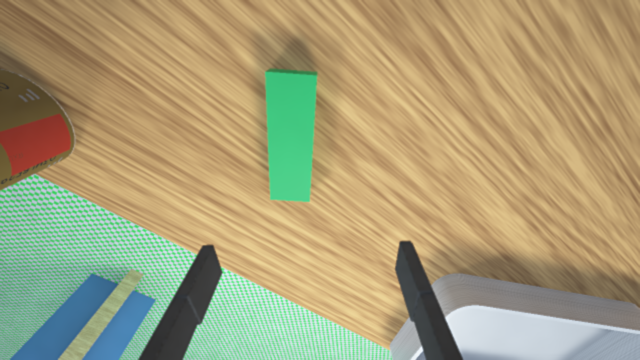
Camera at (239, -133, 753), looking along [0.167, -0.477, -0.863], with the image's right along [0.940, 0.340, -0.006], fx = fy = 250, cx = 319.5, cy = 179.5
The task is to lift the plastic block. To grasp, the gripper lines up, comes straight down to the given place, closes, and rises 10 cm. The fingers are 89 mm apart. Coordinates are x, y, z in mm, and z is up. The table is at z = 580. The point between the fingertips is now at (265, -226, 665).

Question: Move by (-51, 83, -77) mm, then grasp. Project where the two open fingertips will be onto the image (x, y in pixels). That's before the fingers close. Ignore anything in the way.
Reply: (198, 38) and (352, 32)

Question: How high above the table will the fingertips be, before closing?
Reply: 8 mm

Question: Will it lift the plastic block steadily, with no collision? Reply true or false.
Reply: false

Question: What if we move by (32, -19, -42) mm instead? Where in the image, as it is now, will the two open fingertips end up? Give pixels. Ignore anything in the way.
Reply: (282, 241) and (408, 239)

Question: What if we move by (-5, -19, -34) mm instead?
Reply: (225, 235) and (361, 232)
